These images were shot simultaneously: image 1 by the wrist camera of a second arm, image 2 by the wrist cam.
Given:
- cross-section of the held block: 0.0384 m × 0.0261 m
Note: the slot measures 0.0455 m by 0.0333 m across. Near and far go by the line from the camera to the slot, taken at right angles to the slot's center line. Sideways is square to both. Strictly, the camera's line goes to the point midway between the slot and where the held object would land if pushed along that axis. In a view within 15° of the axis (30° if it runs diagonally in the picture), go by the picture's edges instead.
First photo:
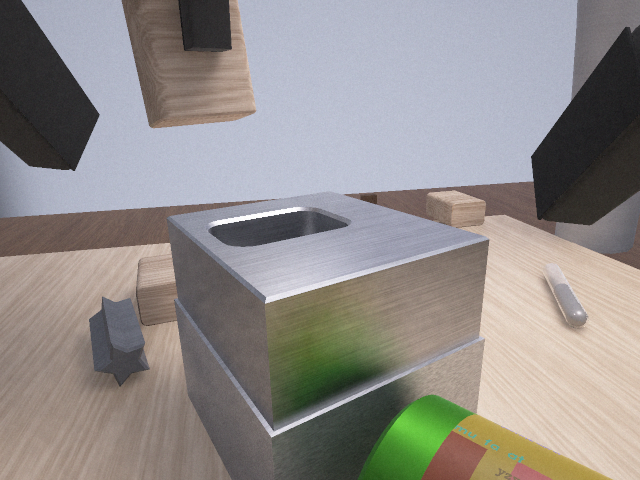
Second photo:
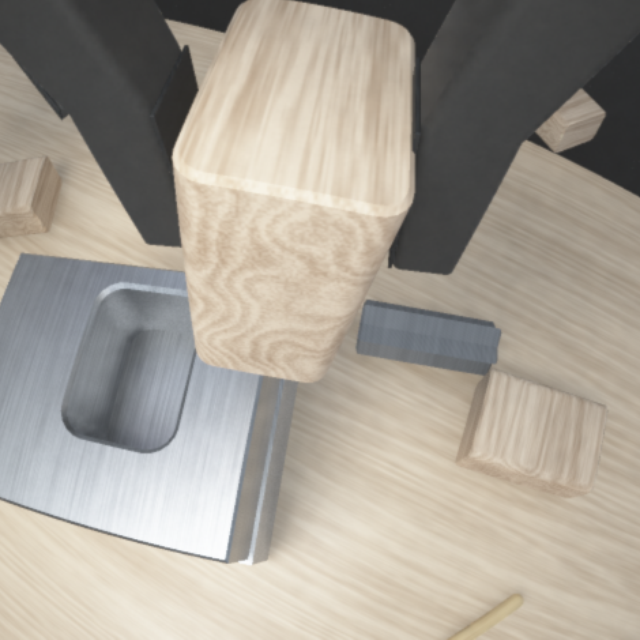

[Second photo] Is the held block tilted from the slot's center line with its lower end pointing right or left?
Left
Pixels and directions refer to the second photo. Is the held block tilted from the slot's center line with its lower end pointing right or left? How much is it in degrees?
Left, 9°
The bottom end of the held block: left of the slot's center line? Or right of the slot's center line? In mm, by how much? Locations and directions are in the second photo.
Right, 38.1 mm
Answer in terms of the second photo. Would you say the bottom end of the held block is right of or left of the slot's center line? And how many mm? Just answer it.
Right, 38.1 mm
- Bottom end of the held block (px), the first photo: (203, 120)
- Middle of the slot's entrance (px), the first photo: (278, 223)
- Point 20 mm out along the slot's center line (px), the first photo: (275, 168)
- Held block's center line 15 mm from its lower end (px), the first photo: (196, 81)
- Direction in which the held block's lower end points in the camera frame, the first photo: [0.15, 0.97, 0.20]
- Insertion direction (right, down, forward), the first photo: [0.02, 0.95, 0.31]
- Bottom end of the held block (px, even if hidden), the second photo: (274, 289)
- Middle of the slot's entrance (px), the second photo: (131, 362)
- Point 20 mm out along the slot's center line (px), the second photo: (105, 334)
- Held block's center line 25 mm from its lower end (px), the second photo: (287, 216)
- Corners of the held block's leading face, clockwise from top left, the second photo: (234, 209), (341, 229), (321, 382), (196, 360)
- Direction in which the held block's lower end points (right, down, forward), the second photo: [-0.16, 0.44, 0.89]
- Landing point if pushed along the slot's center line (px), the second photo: (285, 350)
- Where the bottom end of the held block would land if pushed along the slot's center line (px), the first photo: (212, 206)
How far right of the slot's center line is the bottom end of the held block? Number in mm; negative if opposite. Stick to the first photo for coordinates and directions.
-24.6
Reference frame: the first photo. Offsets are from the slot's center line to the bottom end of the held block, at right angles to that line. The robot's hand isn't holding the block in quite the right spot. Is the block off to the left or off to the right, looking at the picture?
It's off to the left.
